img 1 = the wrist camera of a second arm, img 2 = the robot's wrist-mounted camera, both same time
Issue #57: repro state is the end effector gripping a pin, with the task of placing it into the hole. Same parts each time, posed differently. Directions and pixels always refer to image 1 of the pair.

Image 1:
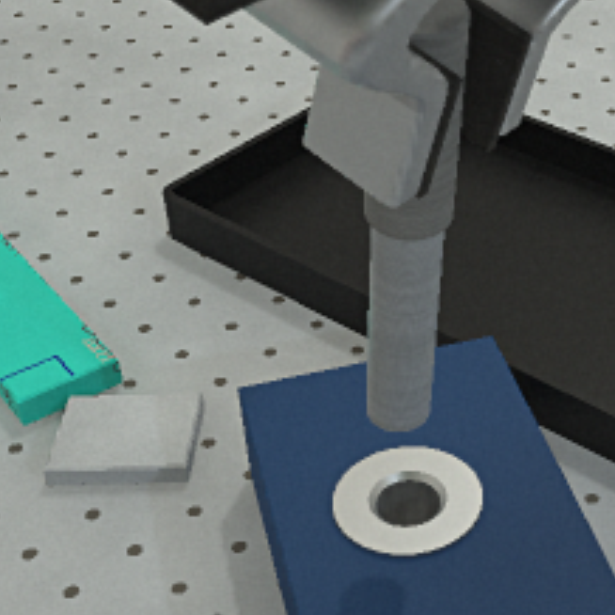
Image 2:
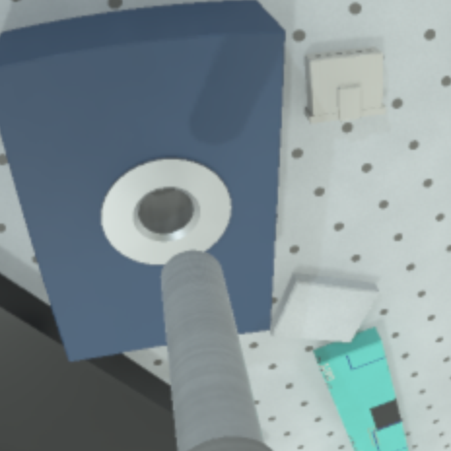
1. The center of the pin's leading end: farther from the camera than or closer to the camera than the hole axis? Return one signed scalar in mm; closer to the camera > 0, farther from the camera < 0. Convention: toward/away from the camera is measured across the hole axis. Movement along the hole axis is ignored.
+5.3
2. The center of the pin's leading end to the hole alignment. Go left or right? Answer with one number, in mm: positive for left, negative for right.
-0.7
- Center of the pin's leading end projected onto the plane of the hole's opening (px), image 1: (405, 519)

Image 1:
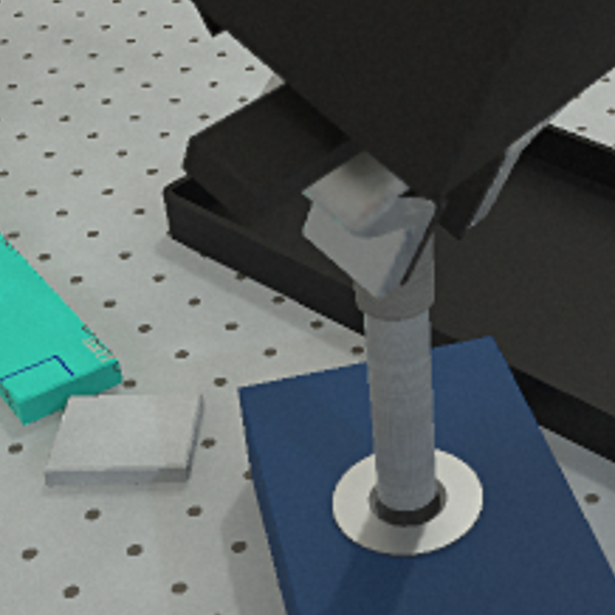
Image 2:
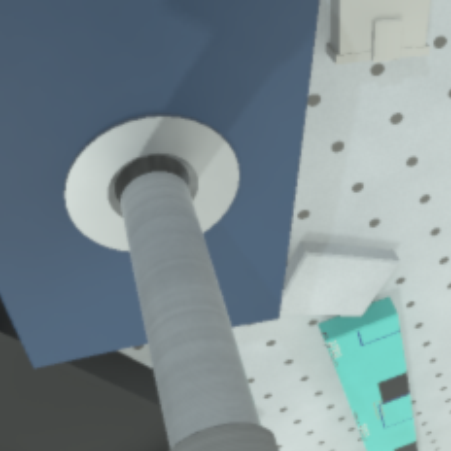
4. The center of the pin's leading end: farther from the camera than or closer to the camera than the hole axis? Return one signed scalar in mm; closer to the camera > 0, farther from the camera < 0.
-0.5
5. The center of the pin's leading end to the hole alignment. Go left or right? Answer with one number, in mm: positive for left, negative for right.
-0.1
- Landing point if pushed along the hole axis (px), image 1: (407, 496)

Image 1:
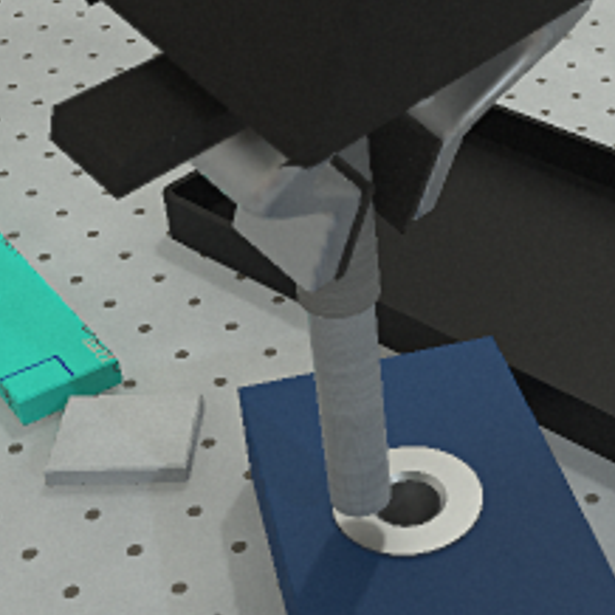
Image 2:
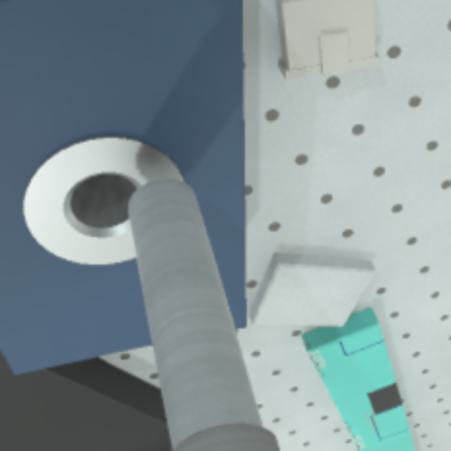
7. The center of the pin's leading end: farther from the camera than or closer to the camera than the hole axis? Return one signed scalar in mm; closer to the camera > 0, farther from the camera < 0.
+5.3
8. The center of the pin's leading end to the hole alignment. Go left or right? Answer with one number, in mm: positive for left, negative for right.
-8.5
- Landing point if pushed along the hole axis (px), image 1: (363, 523)
